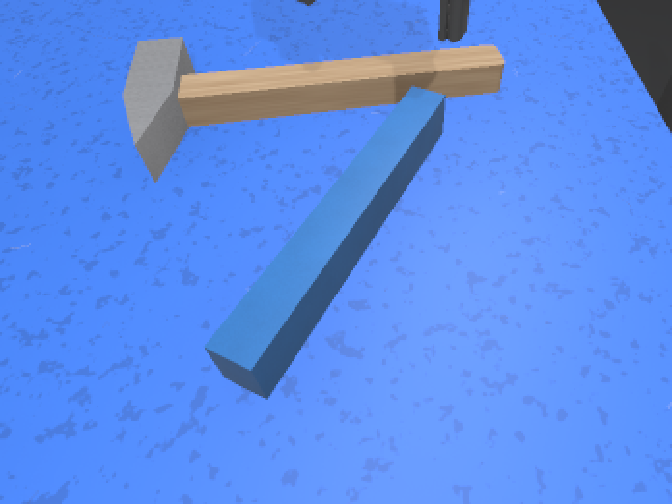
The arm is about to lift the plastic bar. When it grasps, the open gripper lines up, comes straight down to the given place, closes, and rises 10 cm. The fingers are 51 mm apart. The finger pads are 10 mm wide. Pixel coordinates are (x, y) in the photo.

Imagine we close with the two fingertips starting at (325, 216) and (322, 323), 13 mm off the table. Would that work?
No.
